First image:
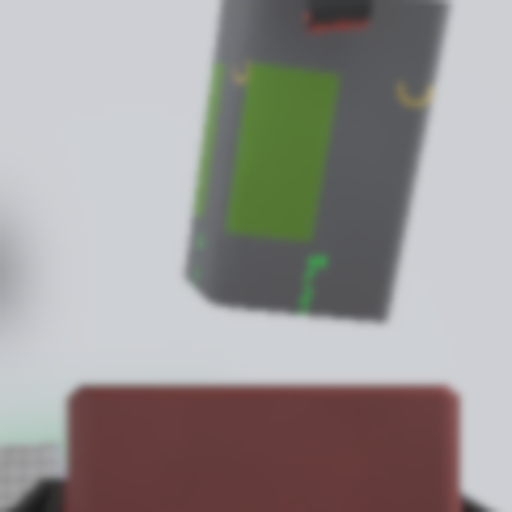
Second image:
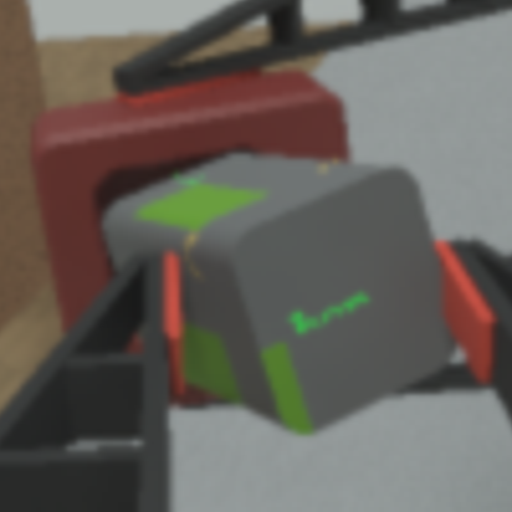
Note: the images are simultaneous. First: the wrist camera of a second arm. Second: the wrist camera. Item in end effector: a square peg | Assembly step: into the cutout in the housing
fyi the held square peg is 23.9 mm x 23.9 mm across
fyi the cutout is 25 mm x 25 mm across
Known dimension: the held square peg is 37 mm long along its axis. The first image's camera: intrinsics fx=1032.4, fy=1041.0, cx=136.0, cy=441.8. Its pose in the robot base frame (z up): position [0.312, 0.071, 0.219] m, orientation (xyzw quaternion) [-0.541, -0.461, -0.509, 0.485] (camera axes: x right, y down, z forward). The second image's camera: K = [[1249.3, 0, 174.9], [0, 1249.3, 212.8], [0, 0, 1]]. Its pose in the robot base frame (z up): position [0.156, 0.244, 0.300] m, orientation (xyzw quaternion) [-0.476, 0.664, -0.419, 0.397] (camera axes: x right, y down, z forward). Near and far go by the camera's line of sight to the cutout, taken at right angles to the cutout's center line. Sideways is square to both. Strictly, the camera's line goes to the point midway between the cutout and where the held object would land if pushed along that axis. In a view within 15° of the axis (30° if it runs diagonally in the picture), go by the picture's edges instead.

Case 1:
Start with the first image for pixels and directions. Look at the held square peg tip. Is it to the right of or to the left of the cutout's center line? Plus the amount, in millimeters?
Right, 2.0 mm

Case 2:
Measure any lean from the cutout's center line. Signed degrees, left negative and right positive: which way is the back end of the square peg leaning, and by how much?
+9°

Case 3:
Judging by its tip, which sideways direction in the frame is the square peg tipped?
Left

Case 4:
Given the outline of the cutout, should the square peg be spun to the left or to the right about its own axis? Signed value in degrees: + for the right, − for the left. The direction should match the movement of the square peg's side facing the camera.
-8

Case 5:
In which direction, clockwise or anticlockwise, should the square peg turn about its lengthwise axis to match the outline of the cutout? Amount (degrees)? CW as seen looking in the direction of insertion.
Clockwise, 8°

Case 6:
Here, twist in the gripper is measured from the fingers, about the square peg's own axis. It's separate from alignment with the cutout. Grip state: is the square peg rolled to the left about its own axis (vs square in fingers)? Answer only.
No

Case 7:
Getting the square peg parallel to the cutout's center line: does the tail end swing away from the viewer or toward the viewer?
Away

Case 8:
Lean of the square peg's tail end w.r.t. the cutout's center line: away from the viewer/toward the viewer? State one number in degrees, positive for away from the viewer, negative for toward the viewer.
-18

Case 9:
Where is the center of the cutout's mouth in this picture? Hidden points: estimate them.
(266, 396)

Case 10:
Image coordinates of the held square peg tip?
(280, 297)

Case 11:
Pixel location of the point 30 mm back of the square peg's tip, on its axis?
(320, 59)

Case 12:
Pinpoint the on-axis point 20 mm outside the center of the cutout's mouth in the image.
(266, 246)

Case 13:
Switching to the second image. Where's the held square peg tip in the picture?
(202, 260)

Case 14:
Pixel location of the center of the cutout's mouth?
(192, 245)

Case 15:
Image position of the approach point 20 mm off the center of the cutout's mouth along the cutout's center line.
(211, 290)

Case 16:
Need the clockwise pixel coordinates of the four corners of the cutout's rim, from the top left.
(93, 177), (266, 147), (287, 310), (121, 339)

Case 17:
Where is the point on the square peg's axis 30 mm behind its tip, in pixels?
(316, 290)

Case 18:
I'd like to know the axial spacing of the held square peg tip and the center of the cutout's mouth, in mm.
13.3 mm

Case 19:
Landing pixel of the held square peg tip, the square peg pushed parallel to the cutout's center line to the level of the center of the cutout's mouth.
(190, 232)

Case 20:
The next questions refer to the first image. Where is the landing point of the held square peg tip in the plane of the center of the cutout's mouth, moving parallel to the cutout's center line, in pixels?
(281, 396)
